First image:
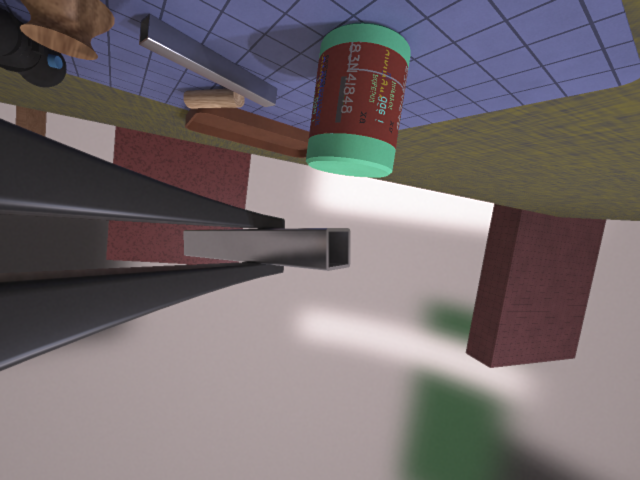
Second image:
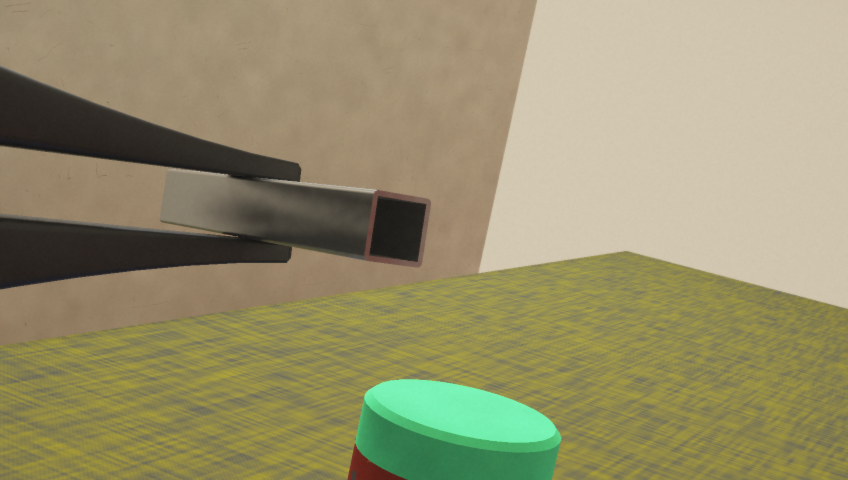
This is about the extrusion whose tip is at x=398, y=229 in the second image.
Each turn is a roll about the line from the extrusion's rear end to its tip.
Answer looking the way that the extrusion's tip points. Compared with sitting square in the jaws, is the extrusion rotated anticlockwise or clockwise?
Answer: Anticlockwise
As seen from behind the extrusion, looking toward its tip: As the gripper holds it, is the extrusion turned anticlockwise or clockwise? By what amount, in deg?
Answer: 2° anticlockwise
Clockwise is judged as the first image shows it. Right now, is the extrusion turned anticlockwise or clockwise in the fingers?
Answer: Anticlockwise
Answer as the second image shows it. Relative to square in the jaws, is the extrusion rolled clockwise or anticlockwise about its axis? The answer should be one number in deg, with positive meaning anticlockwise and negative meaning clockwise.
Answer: -2
